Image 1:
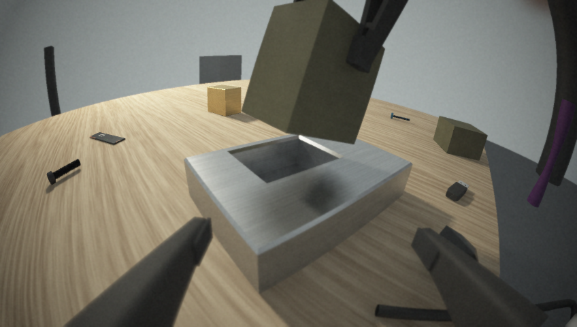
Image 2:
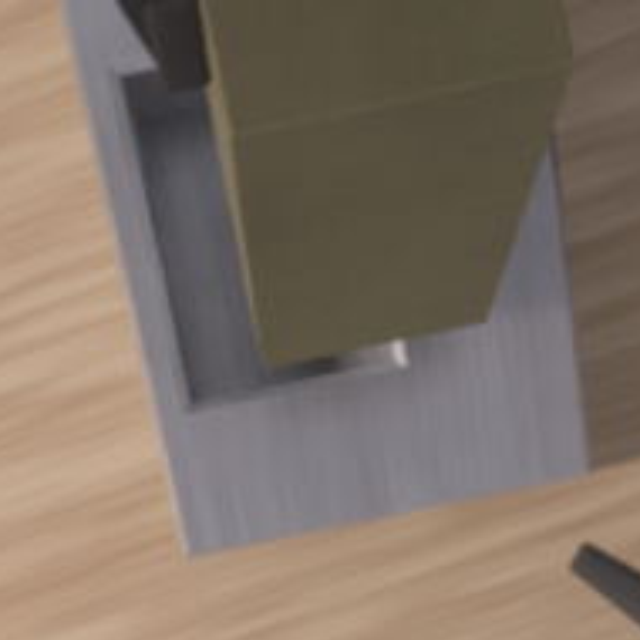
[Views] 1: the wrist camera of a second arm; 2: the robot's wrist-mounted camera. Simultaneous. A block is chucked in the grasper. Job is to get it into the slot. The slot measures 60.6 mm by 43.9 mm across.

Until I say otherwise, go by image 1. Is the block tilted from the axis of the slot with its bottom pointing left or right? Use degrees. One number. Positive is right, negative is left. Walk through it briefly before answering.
Bottom at (300, 128)
50 mm back along its center line: (326, 46)
If it were straight, that would be at (308, 40)
The difference has a component of 19.9 px right
At about 1.82 px/mm, that's 19.9 / 1.82 = 10.9 mm
Its top leans asin(10.9 / 50) = 13° that way, so its bottom points left
Answer: -13
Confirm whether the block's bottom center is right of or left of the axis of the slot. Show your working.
Bottom at (300, 128), slot at (286, 153)
Gap along the axis ≈ 22.7 mm
Pushed straight in, it lands at (297, 163)
Its miss has a component of 11.3 px right
Scale that way ≈ 1.56 px/mm
Offset = 11.3 / 1.56 = 7.2 mm
Answer: Right
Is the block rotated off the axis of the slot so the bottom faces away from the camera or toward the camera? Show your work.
If it were straight, the block would be seen about 72° from end-on
It's seen about 83° from end-on
Its top leans 83 - 72 = 11° away from the camera, so its bottom points toward the camera
Answer: Toward
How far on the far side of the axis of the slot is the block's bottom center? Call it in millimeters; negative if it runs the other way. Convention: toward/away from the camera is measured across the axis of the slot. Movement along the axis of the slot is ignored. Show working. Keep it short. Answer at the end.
Image 1: bottom at (300, 128), slot at (286, 153)
Image 2: bottom at (342, 189), slot at (262, 220)
Let g be the gap along the axis, d the offset away from image 1's camera, and s the offset to the right in image 1
s ≈ 7.3 mm
In image 1 it looks 15.3 mm out along the axis: 0.91 g + 0.41 d - 0.01 s = 15.3
In image 2 it looks 14.8 mm across the axis (right is positive): -0.83 d + 0.56 s = 14.8
Solving: g = 22.7 mm, d = -12.9 mm
Answer: -12.9
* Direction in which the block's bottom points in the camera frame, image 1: [-0.29, 0.92, 0.28]
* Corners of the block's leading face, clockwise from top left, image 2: (199, 55), (423, 6), (486, 323), (262, 370)
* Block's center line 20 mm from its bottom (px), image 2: (345, 113)
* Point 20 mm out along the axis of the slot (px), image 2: (260, 191)
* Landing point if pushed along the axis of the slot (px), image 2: (336, 223)
